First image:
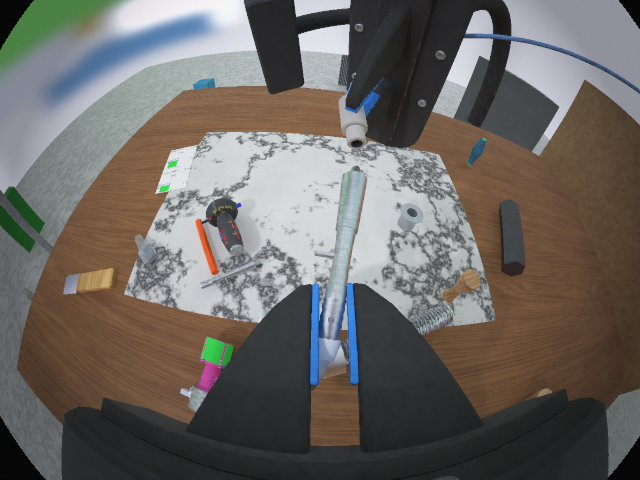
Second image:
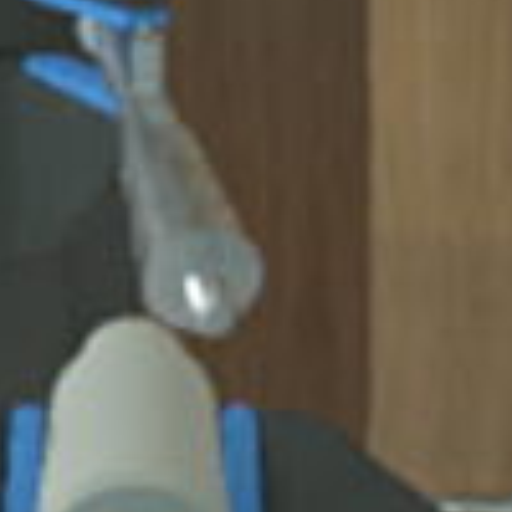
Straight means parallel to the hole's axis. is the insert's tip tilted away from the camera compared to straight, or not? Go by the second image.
yes
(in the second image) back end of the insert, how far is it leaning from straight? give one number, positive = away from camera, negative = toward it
-13°
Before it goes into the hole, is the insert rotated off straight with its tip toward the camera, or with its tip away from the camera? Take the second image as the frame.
It's rotated with its tip away from the camera.
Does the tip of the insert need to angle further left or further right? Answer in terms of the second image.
Further left
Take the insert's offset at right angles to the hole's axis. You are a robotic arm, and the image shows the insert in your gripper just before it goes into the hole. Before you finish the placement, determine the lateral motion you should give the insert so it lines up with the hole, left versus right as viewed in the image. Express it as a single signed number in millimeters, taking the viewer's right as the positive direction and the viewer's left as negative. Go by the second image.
-6 mm
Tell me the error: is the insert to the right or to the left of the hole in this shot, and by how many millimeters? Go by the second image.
To the right, 6 millimeters
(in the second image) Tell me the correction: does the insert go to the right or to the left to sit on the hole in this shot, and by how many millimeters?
To the left, 6 millimeters
